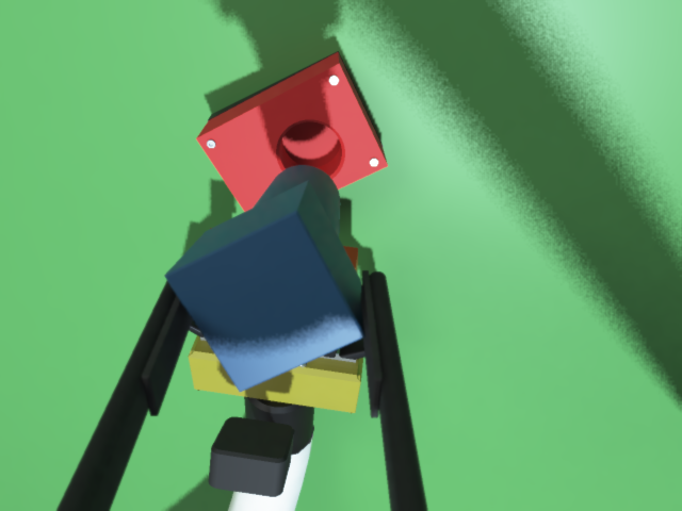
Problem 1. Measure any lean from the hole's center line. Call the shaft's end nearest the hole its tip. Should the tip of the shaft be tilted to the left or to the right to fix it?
The tip should be tilted to the left.
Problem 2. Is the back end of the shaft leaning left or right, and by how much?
Left, 3°
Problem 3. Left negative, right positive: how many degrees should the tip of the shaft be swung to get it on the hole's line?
-3°
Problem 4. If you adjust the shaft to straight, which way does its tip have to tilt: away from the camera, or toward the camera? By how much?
Toward the camera, 12 degrees
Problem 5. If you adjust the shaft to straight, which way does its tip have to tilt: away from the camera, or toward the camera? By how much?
Toward the camera, 12 degrees
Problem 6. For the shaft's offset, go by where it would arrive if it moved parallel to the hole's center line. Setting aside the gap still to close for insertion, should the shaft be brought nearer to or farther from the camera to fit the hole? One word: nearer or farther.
nearer
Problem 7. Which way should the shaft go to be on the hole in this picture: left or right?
right
